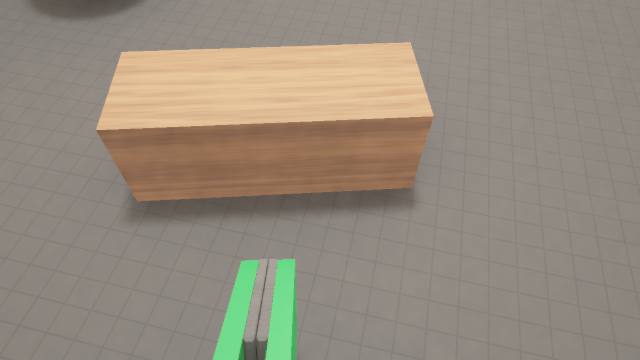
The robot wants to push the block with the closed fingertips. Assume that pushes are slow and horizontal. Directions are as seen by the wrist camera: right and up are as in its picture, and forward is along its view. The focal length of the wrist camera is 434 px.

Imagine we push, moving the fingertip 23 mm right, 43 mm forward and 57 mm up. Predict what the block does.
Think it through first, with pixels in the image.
The push goes from [270, 291] to [350, 100].
In the image, it goes mostly up.
The center of mass is at [272, 122]. Projected to the push's height, it's at [270, 98].
The push's line passes right of the center of mass.
Pushing up, right of the center of mass, turns it counterclockwise.
Answer: It slides, and turns counterclockwise by about 20° (seen from above).

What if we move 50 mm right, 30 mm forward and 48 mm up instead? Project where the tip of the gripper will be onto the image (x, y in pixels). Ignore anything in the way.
[434, 120]

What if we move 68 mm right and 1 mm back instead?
[536, 292]

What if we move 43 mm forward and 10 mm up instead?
[284, 232]
